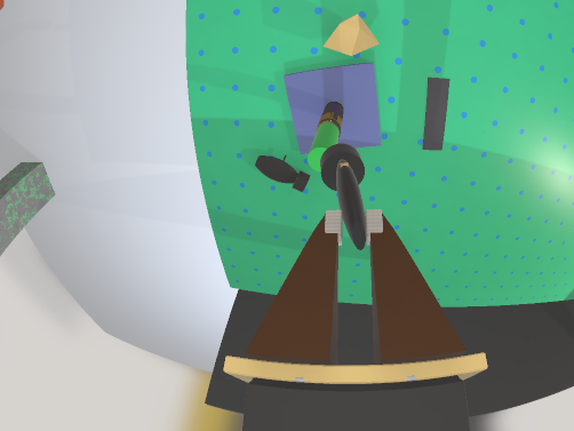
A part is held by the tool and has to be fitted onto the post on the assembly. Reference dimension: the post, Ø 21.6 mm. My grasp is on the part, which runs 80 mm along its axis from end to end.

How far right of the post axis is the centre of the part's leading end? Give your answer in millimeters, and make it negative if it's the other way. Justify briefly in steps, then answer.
Leading end at (340, 162), post at (321, 159)
Gap along the axis ≈ 21.9 mm
Pushed straight on, it lands at (341, 149)
Its miss has a component of 18.7 px right
Scale that way ≈ 1.29 px/mm
Offset = 18.7 / 1.29 = 14.5 mm
Answer: 14.5

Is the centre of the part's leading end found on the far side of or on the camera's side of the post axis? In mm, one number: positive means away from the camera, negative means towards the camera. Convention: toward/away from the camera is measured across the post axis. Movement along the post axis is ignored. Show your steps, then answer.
Leading end at (340, 162), post at (321, 159)
Gap along the axis ≈ 21.9 mm
Pushed straight on, it lands at (341, 149)
Its miss has a component of 13.6 px towards the camera
Scale that way ≈ 1.16 px/mm
Offset = 13.6 / 1.16 = 11.7 mm
Answer: -11.7

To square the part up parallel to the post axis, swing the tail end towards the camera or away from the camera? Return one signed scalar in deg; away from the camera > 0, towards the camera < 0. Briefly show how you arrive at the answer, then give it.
Leading end at (340, 162)
50 mm back along its center line: (350, 200)
If it were straight, that would be at (336, 204)
The difference has a component of 5.4 px towards the camera
At about 1.54 px/mm, that's 5.4 / 1.54 = 3.5 mm
Its tail end leans asin(3.5 / 50) = 4° that way, so its leading end points away from the camera
Answer: 4
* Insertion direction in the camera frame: [0.02, -0.61, 0.79]
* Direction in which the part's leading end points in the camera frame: [-0.13, -0.57, 0.81]
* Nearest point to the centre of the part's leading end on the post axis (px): (317, 173)
